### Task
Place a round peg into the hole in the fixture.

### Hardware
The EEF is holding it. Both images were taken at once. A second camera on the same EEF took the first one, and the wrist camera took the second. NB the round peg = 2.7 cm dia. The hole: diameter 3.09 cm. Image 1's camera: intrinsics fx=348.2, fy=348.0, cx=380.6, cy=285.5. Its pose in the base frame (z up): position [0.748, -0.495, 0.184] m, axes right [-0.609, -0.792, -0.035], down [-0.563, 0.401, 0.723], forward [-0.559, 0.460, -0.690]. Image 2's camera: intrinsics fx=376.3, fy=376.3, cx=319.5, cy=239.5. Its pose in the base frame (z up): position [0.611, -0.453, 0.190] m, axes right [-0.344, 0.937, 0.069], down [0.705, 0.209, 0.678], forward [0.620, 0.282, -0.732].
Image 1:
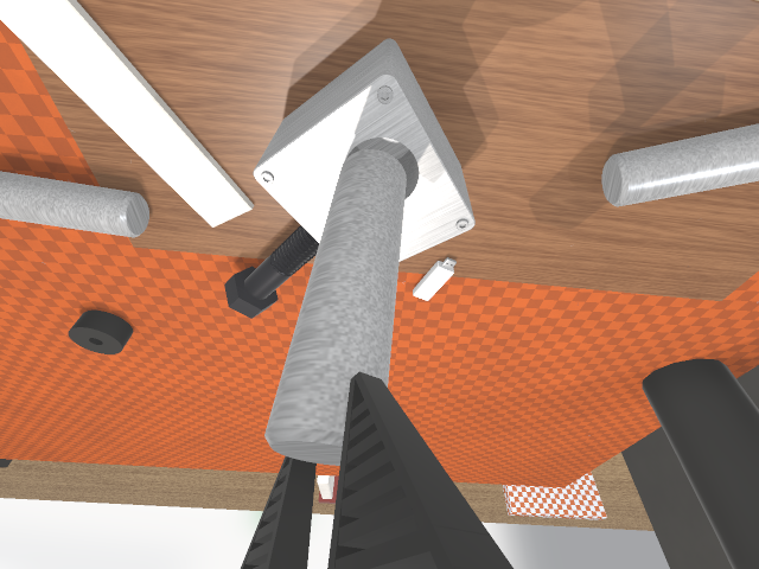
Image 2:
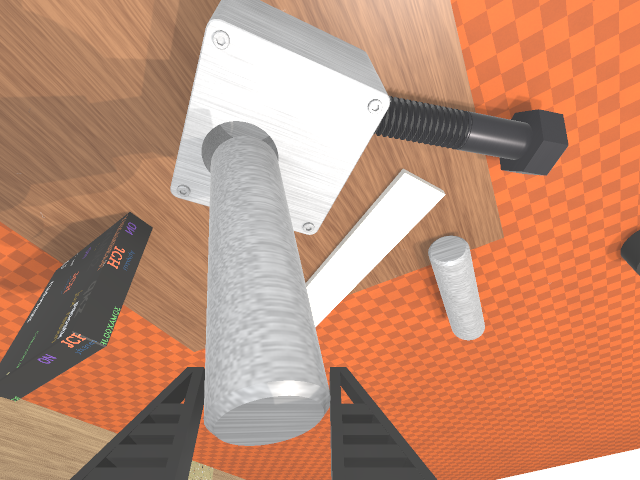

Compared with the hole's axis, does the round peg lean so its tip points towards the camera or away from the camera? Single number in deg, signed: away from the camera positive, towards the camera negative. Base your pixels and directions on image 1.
-6.6
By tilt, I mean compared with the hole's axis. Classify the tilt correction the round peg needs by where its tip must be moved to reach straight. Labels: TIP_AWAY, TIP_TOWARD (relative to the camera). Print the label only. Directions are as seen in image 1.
TIP_AWAY
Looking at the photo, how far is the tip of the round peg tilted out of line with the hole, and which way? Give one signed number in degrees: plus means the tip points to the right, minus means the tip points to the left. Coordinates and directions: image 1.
3.2°
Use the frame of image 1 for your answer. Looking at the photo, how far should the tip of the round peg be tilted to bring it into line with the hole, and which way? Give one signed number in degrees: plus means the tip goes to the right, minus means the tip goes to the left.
-3.2°
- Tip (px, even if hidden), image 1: (373, 176)
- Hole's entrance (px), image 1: (381, 175)
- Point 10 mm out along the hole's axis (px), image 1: (380, 187)
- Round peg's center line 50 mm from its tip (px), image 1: (356, 270)
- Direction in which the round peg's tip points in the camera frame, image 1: [0.10, -0.79, 0.60]
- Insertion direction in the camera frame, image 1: [0.04, -0.72, 0.69]
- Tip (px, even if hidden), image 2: (245, 164)
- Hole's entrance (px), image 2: (240, 156)
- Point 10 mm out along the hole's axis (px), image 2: (238, 170)
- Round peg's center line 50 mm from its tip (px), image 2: (253, 246)
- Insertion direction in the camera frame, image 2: [-0.07, -0.68, 0.73]
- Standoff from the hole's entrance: 2 mm
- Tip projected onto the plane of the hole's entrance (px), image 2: (245, 162)
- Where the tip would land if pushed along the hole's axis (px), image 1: (373, 174)
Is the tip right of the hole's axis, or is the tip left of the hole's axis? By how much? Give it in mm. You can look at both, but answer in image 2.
Right, 2 mm
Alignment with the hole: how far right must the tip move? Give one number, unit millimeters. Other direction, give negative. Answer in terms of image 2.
-2
